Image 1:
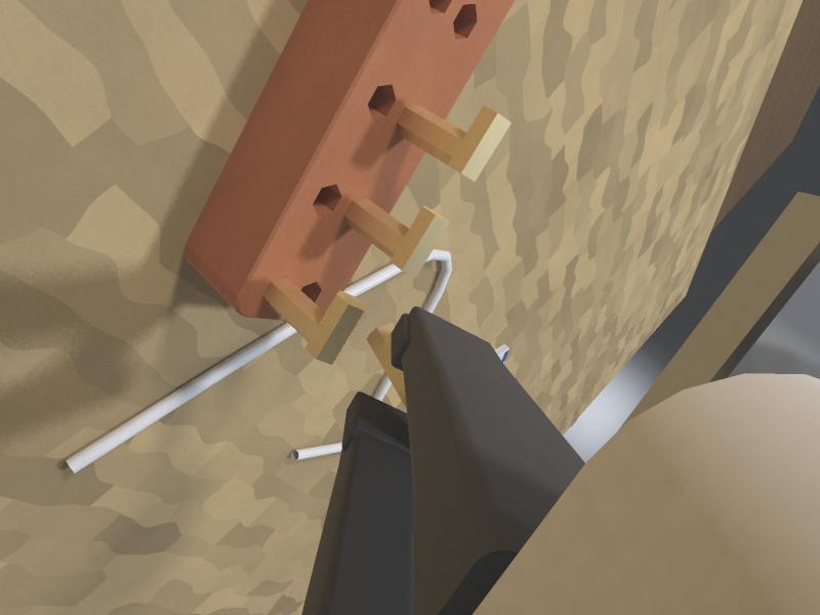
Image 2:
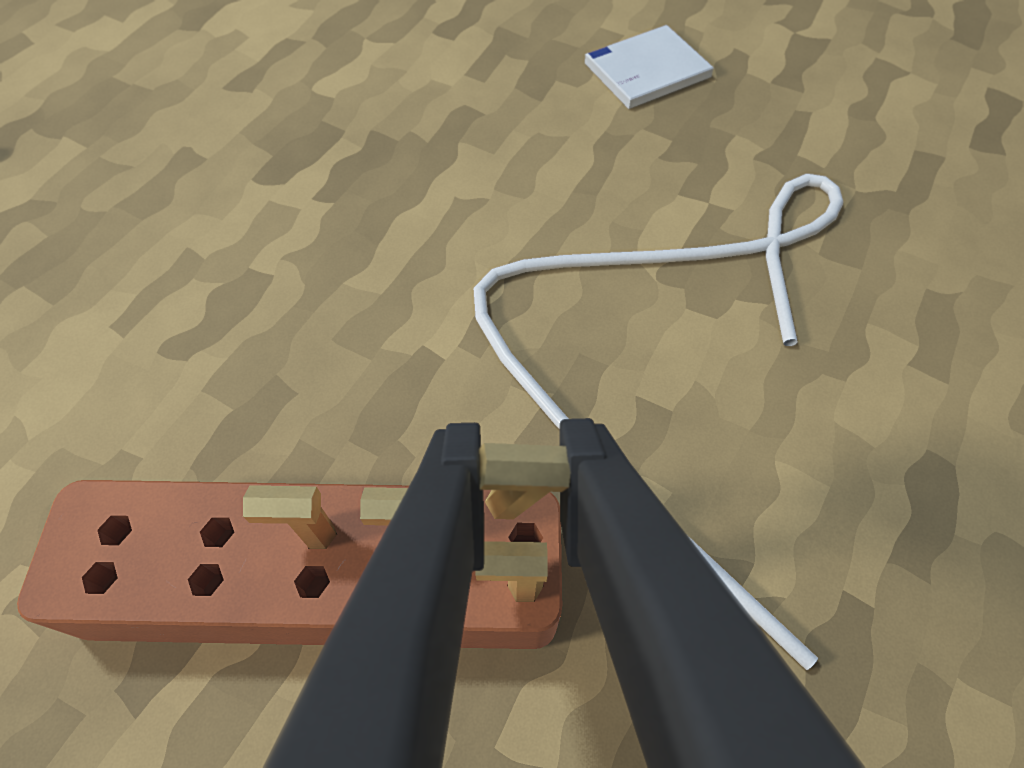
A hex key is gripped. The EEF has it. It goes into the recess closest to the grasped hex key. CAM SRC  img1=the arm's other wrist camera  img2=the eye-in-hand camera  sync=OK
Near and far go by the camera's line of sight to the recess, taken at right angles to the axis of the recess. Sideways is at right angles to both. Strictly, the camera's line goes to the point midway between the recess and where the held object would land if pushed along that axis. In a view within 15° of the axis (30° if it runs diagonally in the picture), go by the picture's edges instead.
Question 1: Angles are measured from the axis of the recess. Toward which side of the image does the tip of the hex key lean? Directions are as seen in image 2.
Left

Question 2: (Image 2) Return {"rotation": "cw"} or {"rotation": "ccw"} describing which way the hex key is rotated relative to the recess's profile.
{"rotation": "ccw"}

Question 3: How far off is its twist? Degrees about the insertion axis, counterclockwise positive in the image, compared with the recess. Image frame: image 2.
+3.4

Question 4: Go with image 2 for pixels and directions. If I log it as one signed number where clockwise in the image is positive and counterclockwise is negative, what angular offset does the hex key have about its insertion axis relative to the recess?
-3.4°

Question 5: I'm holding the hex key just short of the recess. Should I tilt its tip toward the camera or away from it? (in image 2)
Toward the camera.

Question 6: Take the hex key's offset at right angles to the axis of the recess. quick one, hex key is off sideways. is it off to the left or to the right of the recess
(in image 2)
to the left

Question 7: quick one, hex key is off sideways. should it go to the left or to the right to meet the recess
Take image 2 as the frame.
to the right
